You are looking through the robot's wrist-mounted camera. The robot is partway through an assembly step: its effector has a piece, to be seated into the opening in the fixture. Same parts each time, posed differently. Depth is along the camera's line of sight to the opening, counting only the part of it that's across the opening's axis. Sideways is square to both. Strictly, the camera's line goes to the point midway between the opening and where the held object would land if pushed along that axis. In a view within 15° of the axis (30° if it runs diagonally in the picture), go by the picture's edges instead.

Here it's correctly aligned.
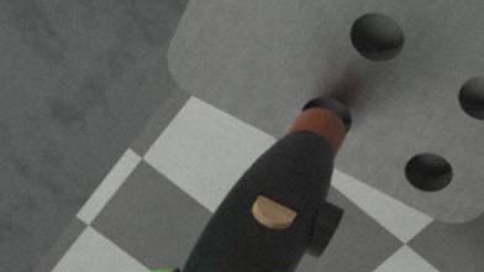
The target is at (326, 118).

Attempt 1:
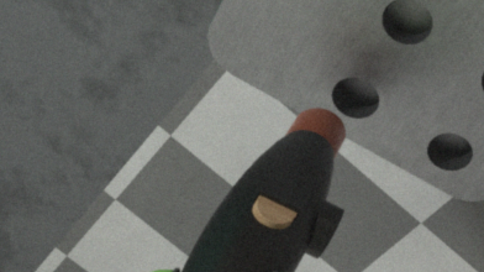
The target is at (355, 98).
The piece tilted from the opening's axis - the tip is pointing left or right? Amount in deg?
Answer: Left, 0.3 degrees
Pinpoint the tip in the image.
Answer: (320, 128)

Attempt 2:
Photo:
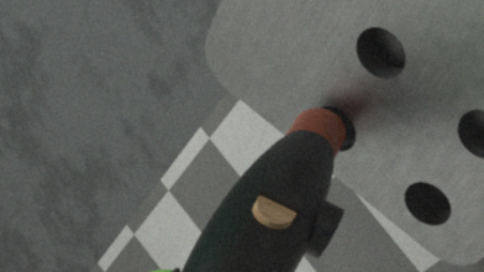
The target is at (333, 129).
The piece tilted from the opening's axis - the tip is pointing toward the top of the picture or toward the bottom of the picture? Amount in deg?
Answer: Up, 13.4 degrees
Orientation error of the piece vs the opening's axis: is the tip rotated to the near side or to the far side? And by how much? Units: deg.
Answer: Far side, 10.2 degrees
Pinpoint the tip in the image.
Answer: (320, 128)

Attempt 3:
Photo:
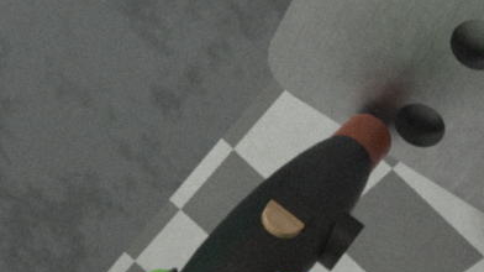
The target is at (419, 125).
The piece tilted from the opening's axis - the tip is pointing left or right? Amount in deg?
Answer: Right, 8.1 degrees
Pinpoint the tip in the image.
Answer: (369, 135)

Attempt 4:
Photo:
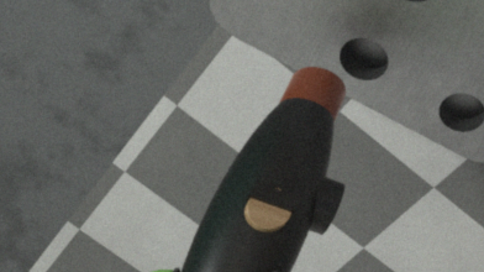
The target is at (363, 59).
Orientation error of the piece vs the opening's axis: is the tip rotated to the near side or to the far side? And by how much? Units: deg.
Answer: Near side, 14.3 degrees
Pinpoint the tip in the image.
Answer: (319, 84)

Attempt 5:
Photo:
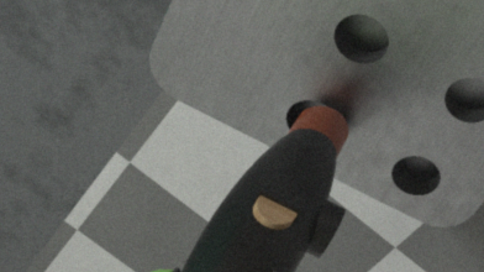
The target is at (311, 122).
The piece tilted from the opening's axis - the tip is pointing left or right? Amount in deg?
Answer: Right, 0.5 degrees
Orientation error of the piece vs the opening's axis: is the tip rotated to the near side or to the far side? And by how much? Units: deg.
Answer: Near side, 1.2 degrees
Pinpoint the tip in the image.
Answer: (324, 126)

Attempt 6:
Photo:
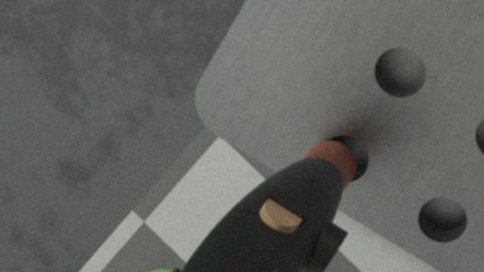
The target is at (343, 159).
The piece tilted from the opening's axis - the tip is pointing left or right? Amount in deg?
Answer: Right, 1.4 degrees
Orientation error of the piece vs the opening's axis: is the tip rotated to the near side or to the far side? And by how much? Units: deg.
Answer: Near side, 2.4 degrees
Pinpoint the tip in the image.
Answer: (332, 163)

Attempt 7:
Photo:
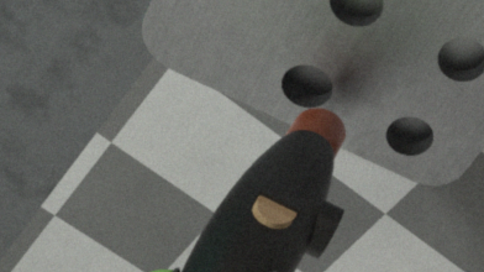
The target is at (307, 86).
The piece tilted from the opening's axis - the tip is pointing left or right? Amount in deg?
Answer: Right, 4.2 degrees
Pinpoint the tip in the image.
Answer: (320, 128)
